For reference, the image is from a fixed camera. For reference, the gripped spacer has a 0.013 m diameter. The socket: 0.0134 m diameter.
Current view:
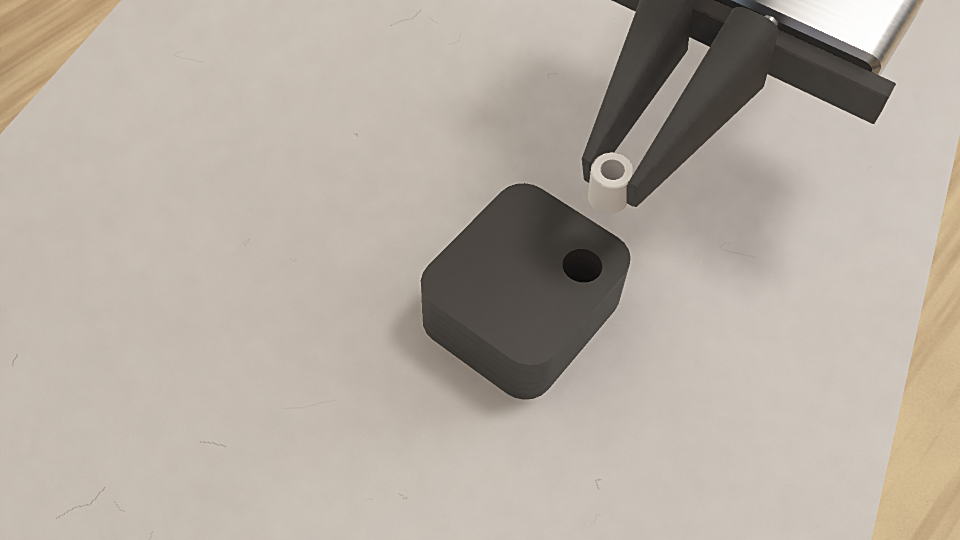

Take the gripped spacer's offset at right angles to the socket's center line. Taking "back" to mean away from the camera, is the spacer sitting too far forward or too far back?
too far back

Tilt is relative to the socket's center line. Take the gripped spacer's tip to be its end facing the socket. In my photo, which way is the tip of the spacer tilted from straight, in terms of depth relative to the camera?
Away from the camera

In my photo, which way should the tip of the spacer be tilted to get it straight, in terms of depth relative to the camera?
Toward the camera

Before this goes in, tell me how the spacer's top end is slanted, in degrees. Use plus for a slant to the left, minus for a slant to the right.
+2°

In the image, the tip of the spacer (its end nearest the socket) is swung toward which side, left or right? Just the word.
right

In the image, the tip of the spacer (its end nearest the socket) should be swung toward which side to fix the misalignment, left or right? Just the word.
left

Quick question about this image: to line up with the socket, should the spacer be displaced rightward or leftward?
It should be displaced leftward.
